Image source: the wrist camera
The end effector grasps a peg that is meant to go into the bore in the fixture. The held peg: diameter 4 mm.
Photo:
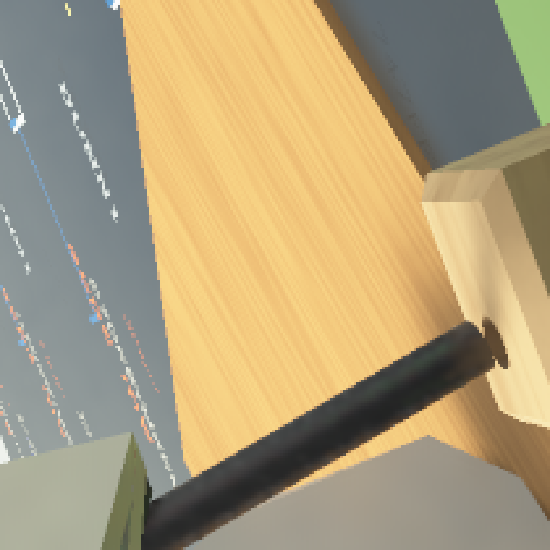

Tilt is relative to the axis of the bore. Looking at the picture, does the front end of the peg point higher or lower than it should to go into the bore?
higher
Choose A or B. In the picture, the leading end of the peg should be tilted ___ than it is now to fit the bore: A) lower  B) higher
A
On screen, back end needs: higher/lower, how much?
Higher, 6.6°
